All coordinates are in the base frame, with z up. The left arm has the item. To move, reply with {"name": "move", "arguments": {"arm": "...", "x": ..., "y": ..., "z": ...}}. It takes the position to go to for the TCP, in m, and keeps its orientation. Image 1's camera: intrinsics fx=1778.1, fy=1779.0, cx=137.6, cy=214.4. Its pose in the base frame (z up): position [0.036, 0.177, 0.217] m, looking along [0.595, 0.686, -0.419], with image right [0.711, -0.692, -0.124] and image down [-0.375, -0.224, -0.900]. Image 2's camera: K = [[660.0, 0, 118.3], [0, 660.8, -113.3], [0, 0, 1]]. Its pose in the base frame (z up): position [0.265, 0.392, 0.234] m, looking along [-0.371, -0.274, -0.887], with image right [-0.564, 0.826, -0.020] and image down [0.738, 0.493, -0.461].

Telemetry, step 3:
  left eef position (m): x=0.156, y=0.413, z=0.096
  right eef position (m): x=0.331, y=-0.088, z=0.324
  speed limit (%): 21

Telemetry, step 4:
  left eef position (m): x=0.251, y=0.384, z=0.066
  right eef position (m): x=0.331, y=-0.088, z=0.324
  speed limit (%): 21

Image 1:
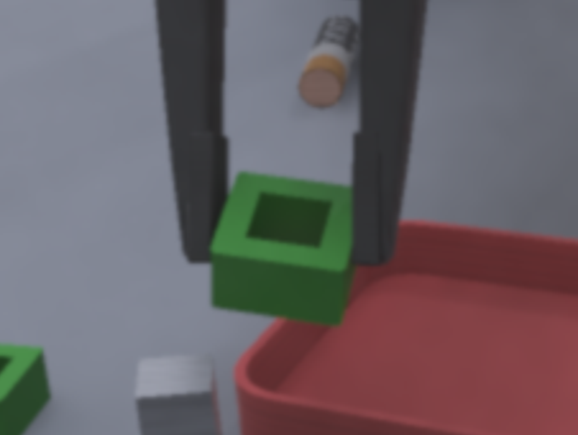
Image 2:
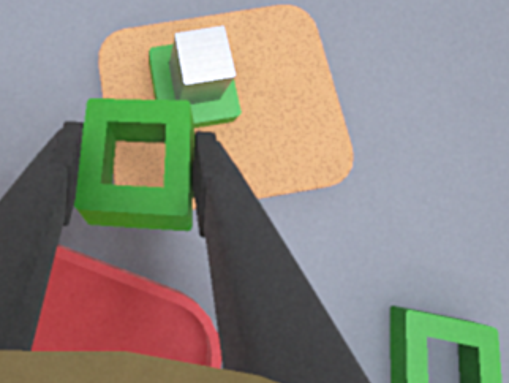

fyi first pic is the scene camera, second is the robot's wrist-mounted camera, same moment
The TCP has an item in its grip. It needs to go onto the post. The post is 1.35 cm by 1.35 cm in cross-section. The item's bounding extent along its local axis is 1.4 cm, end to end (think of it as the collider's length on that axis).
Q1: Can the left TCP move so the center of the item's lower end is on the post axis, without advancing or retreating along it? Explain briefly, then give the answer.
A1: Now at x=0.251, y=0.384, z=0.066
Move by x=-0.034, y=-0.002, z=0.000
x: 0.251 - 0.034 = 0.217
y: 0.384 - 0.002 = 0.382
z: 0.066 + 0.000 = 0.066
So: {"name": "move", "arguments": {"arm": "left", "x": 0.217, "y": 0.382, "z": 0.066}}

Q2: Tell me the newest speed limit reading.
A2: 21%

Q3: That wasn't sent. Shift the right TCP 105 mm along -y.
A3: {"name": "move", "arguments": {"arm": "right", "x": 0.331, "y": -0.193, "z": 0.324}}
